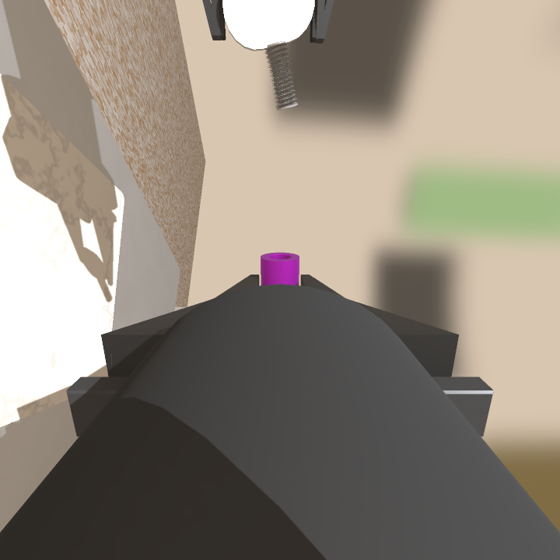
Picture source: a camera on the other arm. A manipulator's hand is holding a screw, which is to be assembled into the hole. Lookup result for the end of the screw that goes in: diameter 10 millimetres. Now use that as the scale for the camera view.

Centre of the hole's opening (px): (279, 256)
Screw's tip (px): (287, 107)
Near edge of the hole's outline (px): (279, 259)
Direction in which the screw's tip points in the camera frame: [0.22, 0.82, 0.53]
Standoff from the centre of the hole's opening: 66 mm
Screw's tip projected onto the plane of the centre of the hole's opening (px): (286, 254)
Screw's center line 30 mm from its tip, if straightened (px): (287, 25)
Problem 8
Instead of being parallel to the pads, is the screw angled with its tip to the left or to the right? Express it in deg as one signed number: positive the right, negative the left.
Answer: 14
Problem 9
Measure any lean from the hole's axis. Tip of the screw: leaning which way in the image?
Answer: Right
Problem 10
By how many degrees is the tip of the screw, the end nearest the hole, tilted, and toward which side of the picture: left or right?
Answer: 13° to the right
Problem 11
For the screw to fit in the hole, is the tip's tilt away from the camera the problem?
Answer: Yes
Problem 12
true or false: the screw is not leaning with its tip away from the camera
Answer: false
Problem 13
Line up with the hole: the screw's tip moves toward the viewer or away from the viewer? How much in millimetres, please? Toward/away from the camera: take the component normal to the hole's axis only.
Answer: Toward, 4 mm
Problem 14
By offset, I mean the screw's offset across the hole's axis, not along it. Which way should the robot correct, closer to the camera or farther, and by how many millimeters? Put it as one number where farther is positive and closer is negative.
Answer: -4 mm
